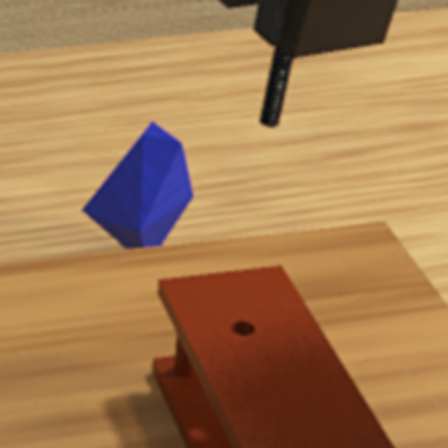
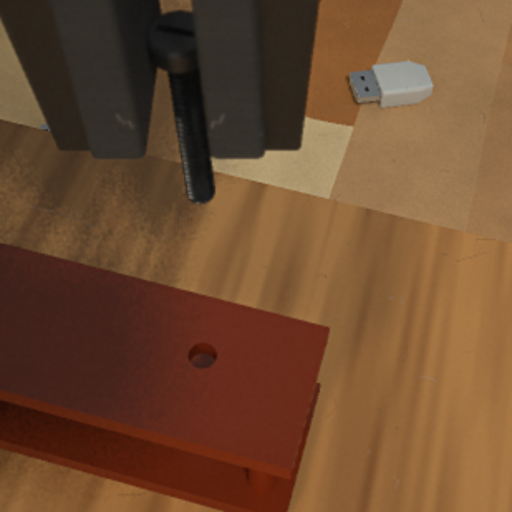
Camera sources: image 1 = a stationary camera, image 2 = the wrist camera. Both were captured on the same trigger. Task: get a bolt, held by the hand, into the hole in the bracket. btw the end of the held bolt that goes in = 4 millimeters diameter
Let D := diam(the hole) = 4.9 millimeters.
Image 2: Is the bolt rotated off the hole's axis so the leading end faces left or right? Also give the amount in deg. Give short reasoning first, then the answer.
Leading end at [201, 193]
30 mm back along its center line: [179, 40]
If it were straight, that would be at [200, 31]
The difference has a component of 20.9 px left
At about 8.78 px/mm, that's 20.9 / 8.78 = 2.4 mm
Its tail end leans asin(2.4 / 30) = 5° that way, so its leading end points right
Answer: Right, 5°
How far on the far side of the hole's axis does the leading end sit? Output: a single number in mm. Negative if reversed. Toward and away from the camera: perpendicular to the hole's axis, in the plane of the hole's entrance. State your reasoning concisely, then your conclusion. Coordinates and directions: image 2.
Image 2: leading end at [201, 193], hole at [202, 355]
Image 1: leading end at [268, 122], hole at [242, 328]
Let g be the gap along the axis, d the offset away from image 2's camera, and s the offset to the right in image 2
s ≈ 0.0 mm
In image 2 it looks 21.5 mm out along the axis: 0.49 g + 0.87 d = 21.5
In image 1 it looks 36.9 mm out along the axis: 0.81 g - 0.38 d + 0.44 s = 36.9
Solving: g = 45.2 mm, d = -0.7 mm
Answer: -0.7
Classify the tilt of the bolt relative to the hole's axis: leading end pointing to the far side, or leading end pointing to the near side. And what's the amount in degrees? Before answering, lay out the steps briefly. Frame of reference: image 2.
Leading end at [201, 193]
30 mm back along its center line: [179, 40]
If it were straight, that would be at [200, 31]
The difference has a component of 8.1 px to the near side
At about 5.95 px/mm, that's 8.1 / 5.95 = 1.4 mm
Its tail end leans asin(1.4 / 30) = 3° that way, so its leading end points to the far side
Answer: Far side, 3°
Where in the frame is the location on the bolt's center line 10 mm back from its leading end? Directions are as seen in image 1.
[279, 74]
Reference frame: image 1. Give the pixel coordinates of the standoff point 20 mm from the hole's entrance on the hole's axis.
[252, 241]
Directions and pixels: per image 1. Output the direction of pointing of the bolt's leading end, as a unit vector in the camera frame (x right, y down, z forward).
[-0.12, 0.80, 0.59]
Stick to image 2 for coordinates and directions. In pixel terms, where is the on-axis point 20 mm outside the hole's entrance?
[202, 290]
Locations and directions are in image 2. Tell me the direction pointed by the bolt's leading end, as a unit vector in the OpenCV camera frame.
[0.00, 0.65, 0.76]
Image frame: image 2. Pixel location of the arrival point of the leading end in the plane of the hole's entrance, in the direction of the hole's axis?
[202, 360]
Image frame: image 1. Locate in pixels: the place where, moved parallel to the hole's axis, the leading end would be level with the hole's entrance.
[246, 327]
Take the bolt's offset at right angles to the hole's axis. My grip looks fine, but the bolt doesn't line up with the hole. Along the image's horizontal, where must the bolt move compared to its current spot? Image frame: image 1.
To the left of it.
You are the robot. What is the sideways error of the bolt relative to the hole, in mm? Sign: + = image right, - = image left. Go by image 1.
+0.6 mm
